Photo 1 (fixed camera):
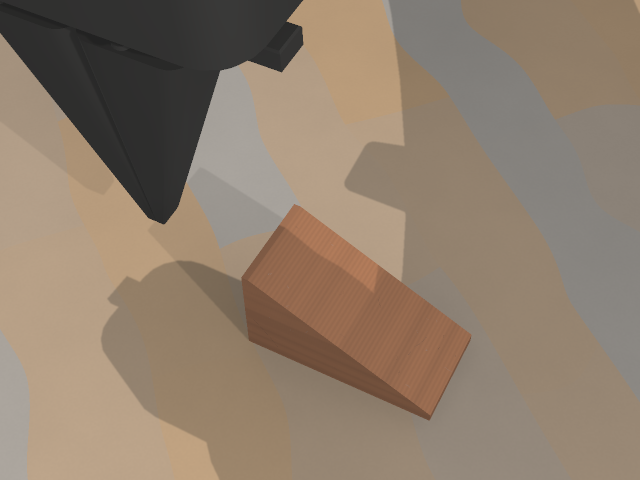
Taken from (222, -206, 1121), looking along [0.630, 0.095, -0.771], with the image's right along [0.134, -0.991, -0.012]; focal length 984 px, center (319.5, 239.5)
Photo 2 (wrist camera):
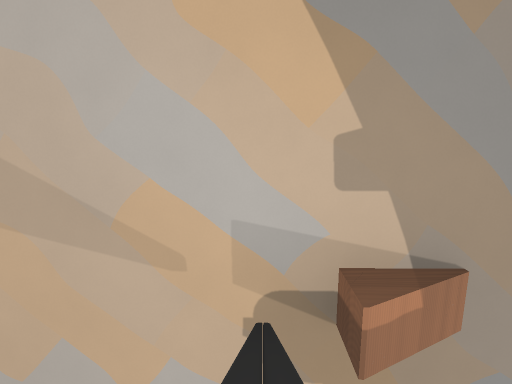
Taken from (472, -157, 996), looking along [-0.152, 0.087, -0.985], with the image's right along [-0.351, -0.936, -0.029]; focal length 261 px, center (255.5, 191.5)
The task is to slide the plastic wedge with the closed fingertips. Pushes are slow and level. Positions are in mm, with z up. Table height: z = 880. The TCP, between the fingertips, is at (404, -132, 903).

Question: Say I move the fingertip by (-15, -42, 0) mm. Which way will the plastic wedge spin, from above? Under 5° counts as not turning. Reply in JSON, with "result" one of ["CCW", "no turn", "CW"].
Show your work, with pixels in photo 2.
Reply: The push goes from (262, 329) to (375, 329).
In photo 2, it goes mostly right.
The center of mass is at (392, 311). Projected to the push's height, it's at (407, 330).
The push's line passes through the center of mass.
Pushing right, through the center of mass, slides it with almost no turn.
Answer: {"result": "no turn"}
